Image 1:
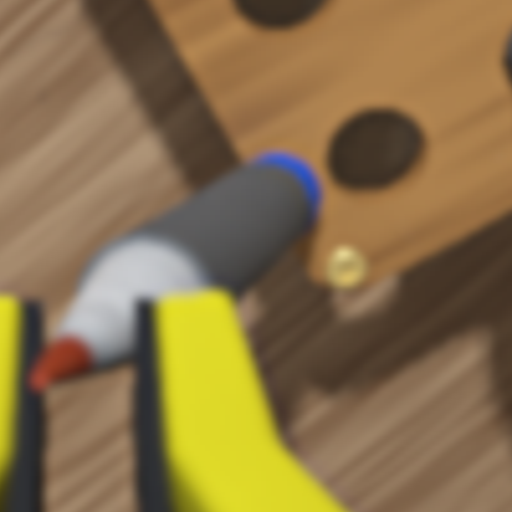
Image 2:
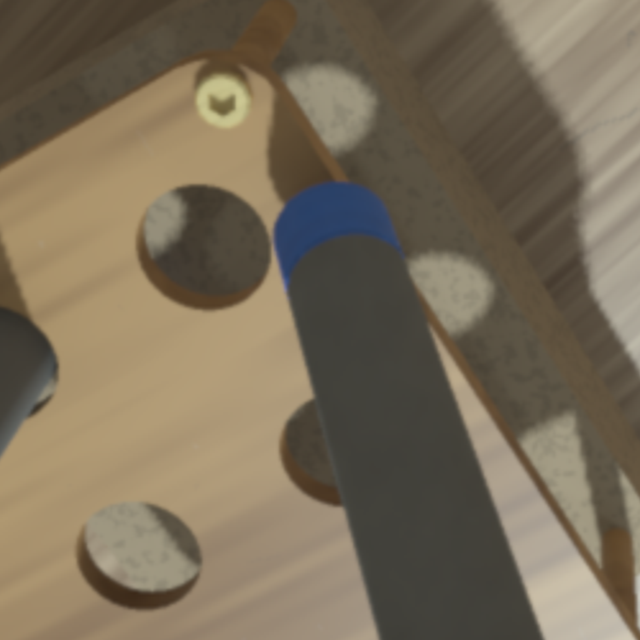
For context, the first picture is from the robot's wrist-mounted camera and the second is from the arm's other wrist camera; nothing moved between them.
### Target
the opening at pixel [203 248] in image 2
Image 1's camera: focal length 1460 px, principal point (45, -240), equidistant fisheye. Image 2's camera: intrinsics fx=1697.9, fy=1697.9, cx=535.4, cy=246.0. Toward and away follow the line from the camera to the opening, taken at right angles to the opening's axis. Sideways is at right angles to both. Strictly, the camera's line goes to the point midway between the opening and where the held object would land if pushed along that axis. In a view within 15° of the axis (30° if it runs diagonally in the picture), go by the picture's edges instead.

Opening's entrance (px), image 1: (377, 155)
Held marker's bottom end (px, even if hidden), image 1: (277, 197)
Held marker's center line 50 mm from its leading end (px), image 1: (209, 251)
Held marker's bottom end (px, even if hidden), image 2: (329, 226)
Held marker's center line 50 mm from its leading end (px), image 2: (429, 538)
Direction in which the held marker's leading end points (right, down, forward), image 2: [-0.27, -0.57, 0.77]
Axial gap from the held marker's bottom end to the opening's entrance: 4 mm
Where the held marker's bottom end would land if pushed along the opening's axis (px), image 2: (334, 212)
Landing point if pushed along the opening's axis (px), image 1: (274, 186)

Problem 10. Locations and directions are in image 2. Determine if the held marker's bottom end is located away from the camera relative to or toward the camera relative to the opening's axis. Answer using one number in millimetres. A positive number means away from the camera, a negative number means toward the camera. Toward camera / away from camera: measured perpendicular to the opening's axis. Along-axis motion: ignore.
-11

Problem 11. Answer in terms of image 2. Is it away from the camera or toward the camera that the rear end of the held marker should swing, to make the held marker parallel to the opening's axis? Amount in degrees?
Toward, 6.1°

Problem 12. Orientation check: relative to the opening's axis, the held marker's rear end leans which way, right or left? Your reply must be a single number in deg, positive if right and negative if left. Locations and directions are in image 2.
21.7

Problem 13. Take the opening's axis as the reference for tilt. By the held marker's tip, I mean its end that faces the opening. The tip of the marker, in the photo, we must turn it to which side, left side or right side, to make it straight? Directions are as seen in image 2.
right

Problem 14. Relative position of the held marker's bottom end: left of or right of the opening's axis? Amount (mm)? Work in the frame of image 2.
Right, 12 mm

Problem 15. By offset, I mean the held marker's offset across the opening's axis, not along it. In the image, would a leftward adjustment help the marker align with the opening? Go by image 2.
Yes
